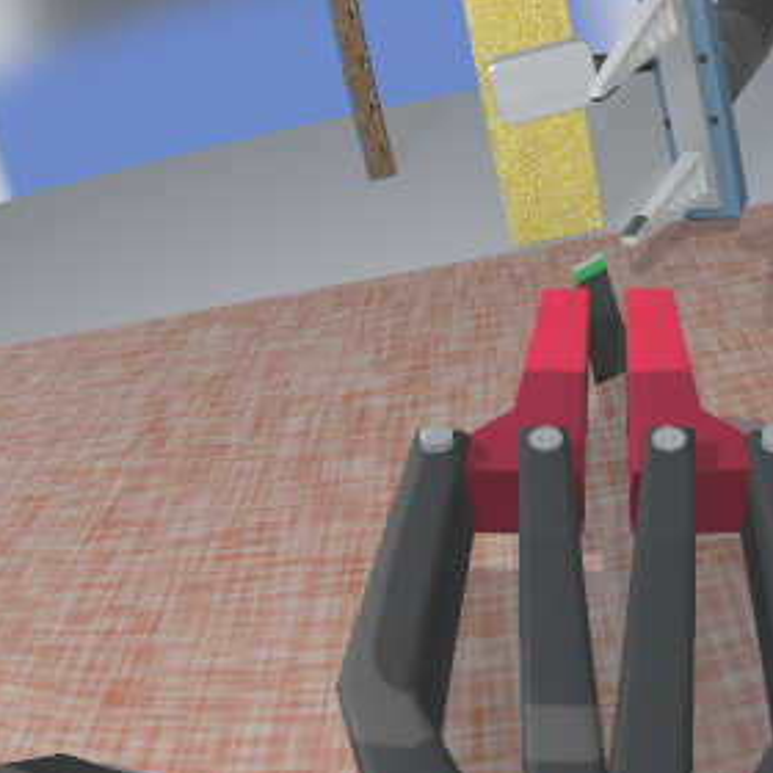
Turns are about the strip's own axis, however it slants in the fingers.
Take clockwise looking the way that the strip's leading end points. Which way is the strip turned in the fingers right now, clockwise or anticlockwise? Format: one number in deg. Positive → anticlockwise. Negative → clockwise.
28
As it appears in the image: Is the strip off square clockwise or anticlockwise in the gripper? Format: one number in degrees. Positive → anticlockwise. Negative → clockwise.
28
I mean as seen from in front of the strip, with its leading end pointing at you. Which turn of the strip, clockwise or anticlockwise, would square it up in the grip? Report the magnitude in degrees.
anticlockwise, 28°
